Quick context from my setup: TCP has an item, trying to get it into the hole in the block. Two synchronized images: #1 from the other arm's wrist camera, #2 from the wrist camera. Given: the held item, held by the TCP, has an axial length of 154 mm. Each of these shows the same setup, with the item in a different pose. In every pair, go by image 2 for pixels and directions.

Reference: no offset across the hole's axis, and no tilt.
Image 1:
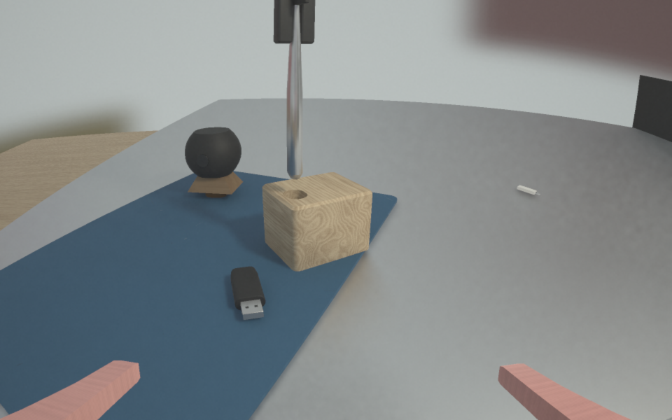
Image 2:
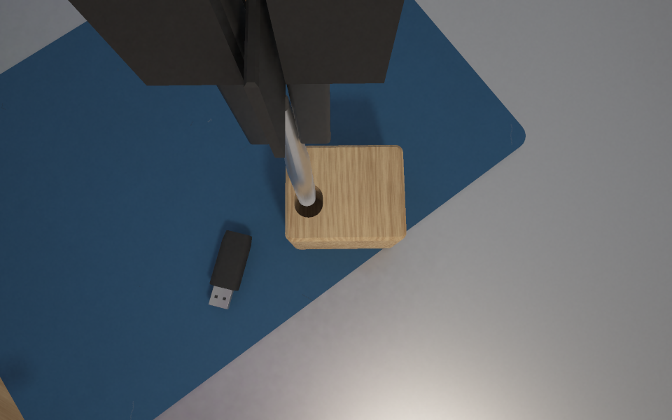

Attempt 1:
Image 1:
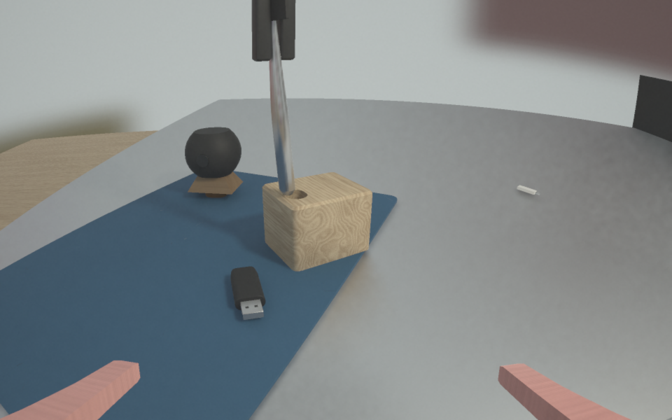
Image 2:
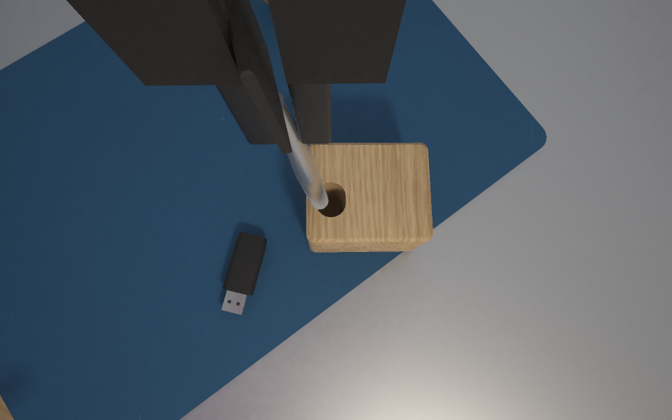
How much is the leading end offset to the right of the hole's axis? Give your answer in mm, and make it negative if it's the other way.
-5.8

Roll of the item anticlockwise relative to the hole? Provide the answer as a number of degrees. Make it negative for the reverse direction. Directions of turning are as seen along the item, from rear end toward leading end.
13

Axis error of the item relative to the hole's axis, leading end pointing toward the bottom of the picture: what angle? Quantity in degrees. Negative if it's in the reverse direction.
0

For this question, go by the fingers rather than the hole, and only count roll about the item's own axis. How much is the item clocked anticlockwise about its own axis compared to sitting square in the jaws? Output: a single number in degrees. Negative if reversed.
13

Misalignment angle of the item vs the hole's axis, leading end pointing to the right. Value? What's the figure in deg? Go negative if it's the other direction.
5
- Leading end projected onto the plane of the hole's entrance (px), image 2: [319, 200]
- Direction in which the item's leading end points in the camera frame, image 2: [0.06, 0.20, 0.98]
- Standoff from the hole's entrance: 1.6 mm

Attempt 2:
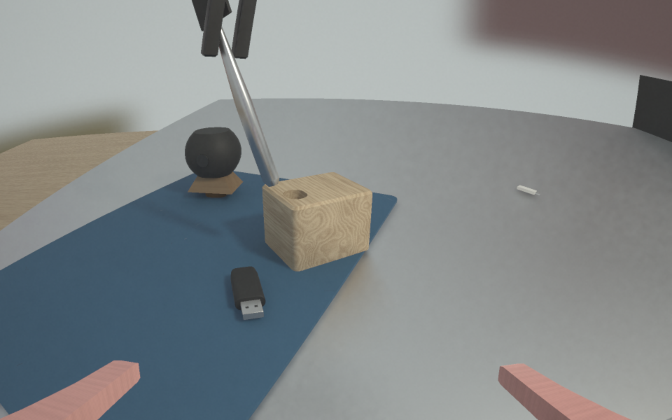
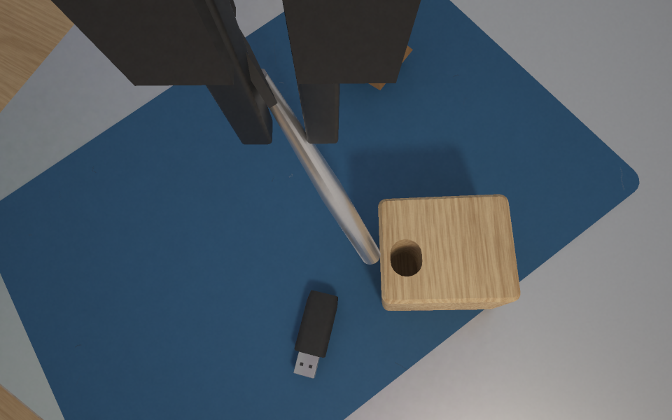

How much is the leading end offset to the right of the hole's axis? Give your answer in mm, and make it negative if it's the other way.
-16.7

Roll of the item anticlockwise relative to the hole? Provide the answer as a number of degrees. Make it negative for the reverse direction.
25

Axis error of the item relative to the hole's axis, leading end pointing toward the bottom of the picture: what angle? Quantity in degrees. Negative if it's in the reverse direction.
15

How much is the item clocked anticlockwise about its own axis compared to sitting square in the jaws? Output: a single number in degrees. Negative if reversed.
21

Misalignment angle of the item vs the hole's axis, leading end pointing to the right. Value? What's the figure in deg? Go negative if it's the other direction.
13
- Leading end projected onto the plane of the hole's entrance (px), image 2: [372, 260]
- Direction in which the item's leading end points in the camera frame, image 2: [0.33, 0.51, 0.79]
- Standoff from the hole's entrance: 9.9 mm

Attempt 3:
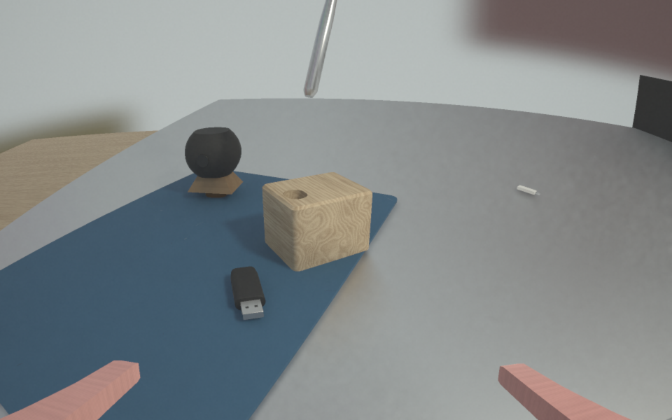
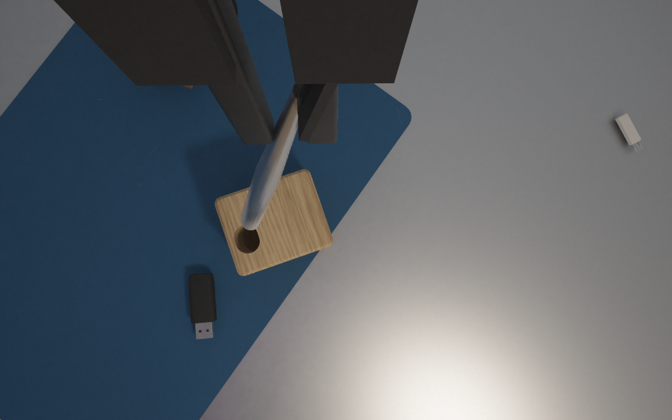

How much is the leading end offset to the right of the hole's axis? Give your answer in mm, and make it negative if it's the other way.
11.3

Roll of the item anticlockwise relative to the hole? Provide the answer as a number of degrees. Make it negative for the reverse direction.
-19

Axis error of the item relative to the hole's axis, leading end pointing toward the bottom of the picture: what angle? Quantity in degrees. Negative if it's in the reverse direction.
16

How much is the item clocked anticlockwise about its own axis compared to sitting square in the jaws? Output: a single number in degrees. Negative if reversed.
3

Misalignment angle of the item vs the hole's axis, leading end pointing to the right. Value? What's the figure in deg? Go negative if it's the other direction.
-14
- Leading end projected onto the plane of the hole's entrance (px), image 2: [264, 223]
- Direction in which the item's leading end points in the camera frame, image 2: [-0.30, 0.32, 0.90]
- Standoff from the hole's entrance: 65.9 mm

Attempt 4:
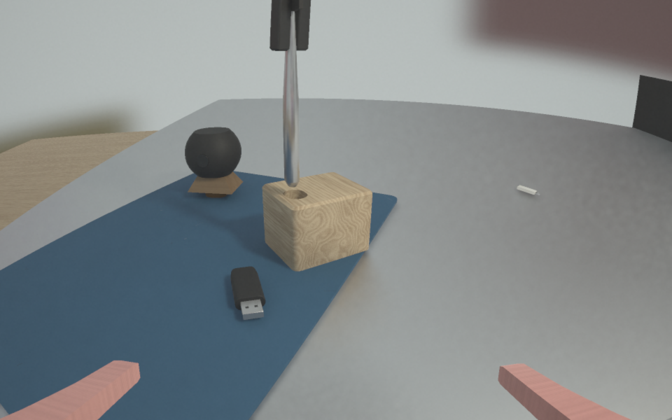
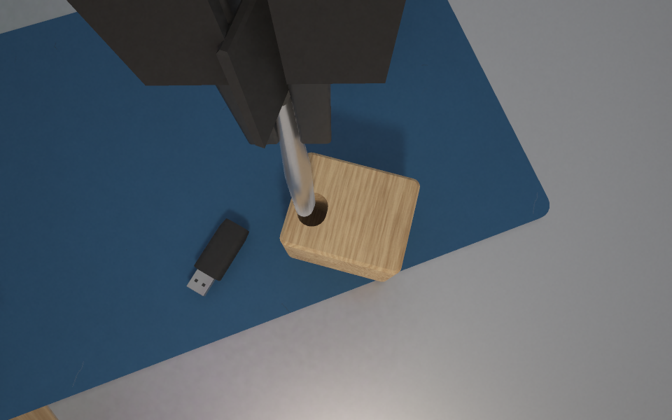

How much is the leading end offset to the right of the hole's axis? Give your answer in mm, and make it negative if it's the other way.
-3.3

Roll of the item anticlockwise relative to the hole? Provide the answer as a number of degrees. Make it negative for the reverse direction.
-4

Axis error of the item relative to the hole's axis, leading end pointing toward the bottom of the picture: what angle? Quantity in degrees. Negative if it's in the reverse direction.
0

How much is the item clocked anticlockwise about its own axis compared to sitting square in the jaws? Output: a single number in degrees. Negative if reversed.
-20

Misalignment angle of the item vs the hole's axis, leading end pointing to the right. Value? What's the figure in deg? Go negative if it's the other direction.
1
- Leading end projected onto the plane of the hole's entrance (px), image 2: [306, 210]
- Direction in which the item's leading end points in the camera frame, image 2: [-0.01, 0.24, 0.97]
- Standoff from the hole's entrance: 7.4 mm
